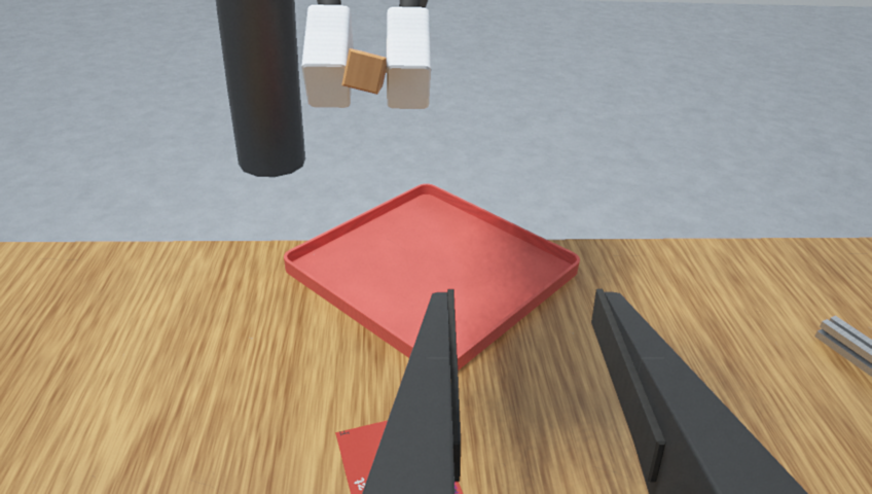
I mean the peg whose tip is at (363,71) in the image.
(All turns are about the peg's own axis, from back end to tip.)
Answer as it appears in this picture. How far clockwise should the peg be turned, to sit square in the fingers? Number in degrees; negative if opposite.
-13.0

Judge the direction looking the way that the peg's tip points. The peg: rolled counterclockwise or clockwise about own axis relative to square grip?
counterclockwise

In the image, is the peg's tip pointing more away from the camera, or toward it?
toward

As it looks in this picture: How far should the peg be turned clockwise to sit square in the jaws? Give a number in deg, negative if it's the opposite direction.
-13.0

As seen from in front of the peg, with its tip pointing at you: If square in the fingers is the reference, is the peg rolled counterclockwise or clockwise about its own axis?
clockwise
